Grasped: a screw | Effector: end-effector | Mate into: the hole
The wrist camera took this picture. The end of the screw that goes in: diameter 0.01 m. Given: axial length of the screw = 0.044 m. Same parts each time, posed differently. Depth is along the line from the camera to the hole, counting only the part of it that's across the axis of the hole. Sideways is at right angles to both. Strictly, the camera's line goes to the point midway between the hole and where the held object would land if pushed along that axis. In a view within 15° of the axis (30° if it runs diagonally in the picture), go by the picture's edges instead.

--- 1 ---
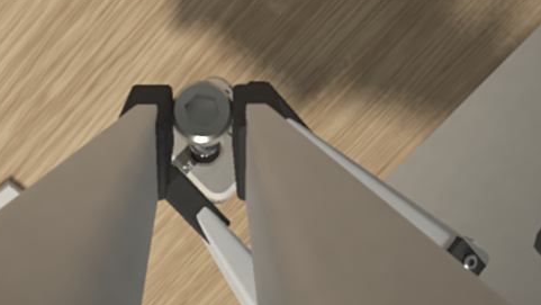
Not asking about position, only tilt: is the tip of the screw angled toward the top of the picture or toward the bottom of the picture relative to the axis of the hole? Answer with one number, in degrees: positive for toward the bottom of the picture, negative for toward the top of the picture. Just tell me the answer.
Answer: 0
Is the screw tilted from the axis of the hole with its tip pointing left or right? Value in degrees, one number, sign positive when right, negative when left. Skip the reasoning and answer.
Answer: 0
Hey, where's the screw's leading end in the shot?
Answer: (204, 141)

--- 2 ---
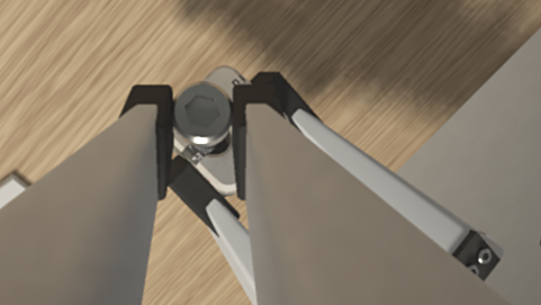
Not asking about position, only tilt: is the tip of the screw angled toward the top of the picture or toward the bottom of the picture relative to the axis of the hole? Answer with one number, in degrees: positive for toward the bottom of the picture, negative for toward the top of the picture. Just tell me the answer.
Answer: -1
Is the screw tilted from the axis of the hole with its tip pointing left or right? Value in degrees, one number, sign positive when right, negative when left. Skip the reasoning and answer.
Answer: -1
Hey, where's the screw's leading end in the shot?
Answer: (202, 139)

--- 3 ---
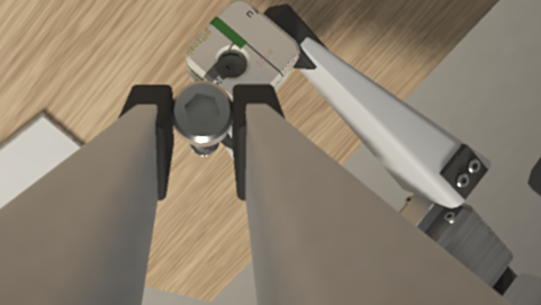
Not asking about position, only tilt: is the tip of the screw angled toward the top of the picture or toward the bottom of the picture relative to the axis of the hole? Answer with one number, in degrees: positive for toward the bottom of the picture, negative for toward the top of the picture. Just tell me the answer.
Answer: 3
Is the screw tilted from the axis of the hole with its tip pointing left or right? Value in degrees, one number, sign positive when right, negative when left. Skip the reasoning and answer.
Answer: 0
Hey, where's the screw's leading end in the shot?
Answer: (204, 141)

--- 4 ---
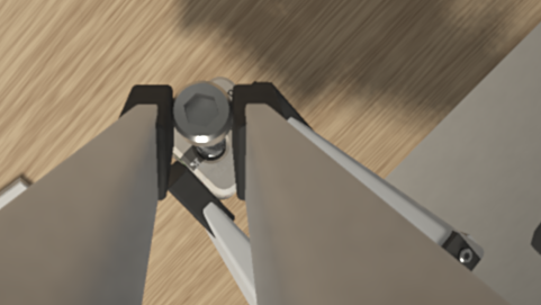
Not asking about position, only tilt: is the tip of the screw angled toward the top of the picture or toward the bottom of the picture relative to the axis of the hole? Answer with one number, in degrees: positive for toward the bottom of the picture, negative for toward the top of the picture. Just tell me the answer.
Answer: 0
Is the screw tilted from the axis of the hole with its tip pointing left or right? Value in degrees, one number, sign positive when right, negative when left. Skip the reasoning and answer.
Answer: 3
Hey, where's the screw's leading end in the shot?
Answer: (210, 141)

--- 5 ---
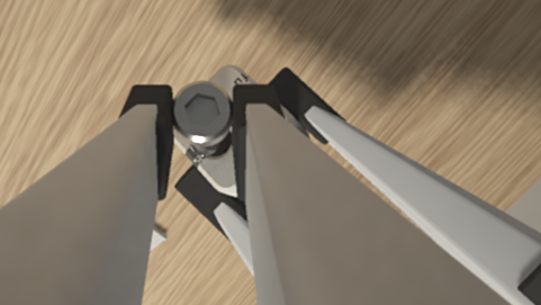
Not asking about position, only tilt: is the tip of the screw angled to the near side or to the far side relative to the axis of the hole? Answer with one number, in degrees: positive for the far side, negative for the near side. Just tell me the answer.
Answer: 19
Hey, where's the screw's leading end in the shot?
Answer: (204, 141)
